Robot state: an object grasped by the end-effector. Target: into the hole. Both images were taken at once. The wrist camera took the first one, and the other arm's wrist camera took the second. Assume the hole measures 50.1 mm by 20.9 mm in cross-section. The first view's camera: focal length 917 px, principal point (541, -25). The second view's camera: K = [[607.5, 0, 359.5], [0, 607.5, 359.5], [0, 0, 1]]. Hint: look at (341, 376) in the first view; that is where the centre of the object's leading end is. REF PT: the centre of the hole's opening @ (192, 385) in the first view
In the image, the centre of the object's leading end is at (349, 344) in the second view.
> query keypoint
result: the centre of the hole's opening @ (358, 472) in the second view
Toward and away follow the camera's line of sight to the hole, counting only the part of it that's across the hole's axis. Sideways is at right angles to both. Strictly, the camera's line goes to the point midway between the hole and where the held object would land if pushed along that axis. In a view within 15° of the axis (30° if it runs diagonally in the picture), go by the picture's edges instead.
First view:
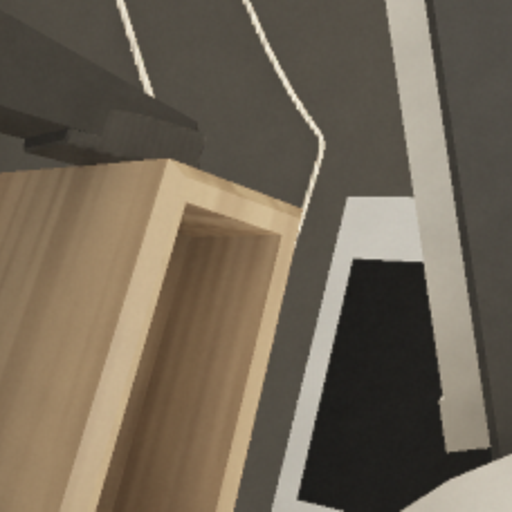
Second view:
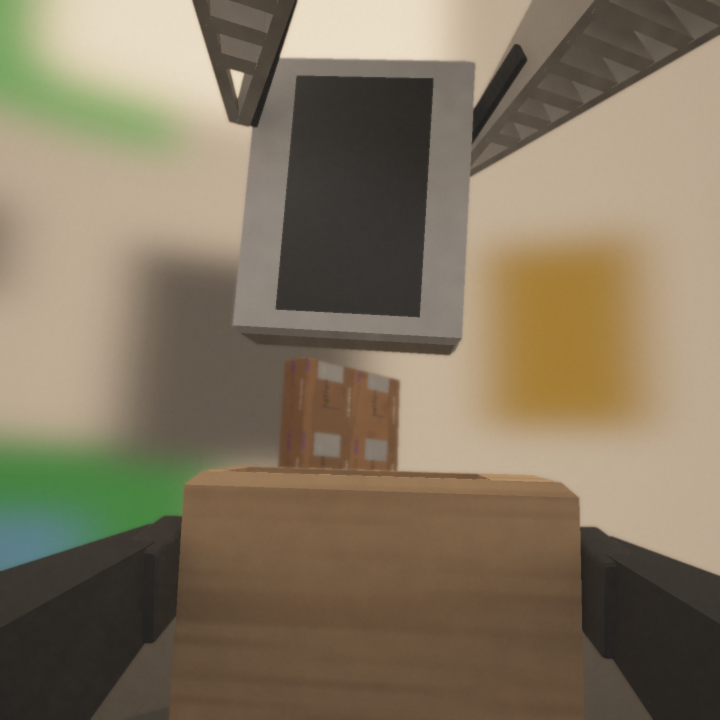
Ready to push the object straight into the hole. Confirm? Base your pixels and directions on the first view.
Not yet. Swing the object's tail end 2 degrees toward the top of the picture, pivoting on its leading end. Shift the object 2.9 mm toward the bottom of the picture and 2.9 mm to the near side. Then guide it straight in.
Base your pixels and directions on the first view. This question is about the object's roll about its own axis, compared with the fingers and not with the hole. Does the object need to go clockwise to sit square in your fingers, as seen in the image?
No
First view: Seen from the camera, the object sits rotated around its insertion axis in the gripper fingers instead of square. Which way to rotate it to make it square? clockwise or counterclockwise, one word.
counterclockwise
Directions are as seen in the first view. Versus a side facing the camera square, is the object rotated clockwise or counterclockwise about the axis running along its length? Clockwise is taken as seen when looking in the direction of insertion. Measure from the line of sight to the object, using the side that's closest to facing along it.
clockwise
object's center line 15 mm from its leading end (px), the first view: (425, 389)
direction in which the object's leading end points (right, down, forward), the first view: [-0.85, 0.12, 0.51]
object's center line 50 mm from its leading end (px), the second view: (365, 125)
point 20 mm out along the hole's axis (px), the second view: (361, 375)
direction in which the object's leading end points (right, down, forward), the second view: [-0.07, 0.99, -0.13]
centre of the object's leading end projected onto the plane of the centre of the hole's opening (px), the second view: (345, 471)
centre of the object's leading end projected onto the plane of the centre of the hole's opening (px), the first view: (211, 366)
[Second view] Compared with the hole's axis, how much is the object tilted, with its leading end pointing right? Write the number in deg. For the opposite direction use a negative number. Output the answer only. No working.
-2
